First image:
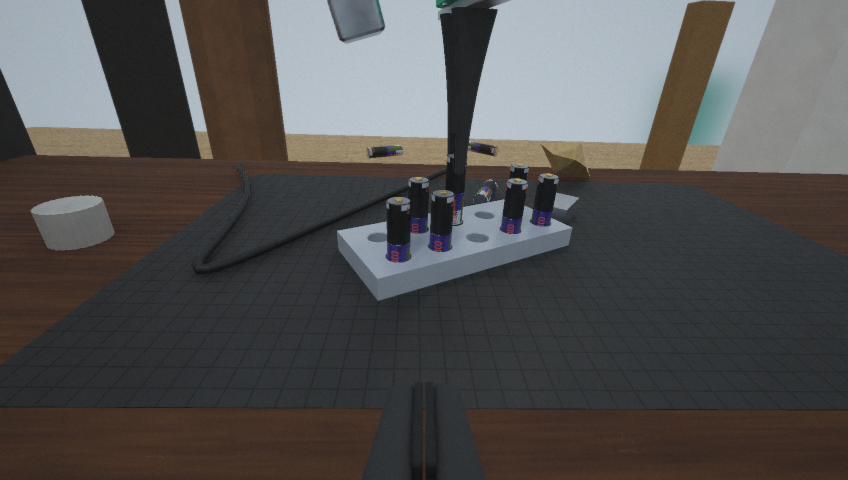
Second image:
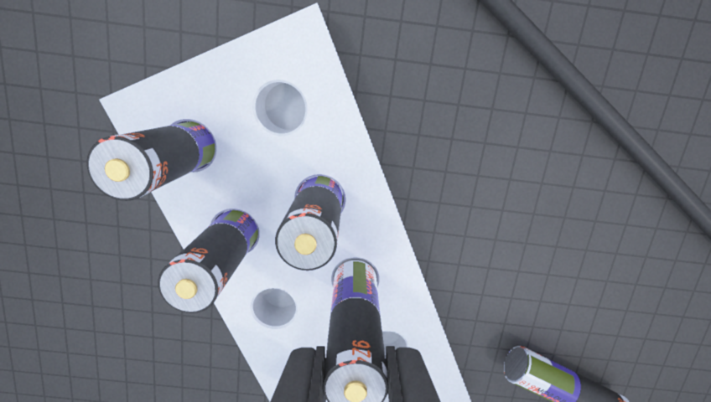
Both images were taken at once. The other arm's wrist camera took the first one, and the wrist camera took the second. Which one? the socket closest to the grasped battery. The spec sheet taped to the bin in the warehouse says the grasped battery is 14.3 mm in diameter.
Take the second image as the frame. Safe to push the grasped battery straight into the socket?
Yes. It's lined up and straight, so guide it straight in.
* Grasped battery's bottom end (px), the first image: (452, 221)
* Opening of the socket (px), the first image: (452, 221)
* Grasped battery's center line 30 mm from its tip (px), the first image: (455, 183)
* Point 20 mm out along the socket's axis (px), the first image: (454, 196)
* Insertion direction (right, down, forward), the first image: [-0.03, 0.90, 0.44]
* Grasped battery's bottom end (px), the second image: (355, 279)
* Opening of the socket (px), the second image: (355, 279)
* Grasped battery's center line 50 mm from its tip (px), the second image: (355, 389)
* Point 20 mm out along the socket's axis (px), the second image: (355, 312)
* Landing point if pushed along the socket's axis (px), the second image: (355, 278)
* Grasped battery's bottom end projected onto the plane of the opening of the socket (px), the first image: (452, 221)
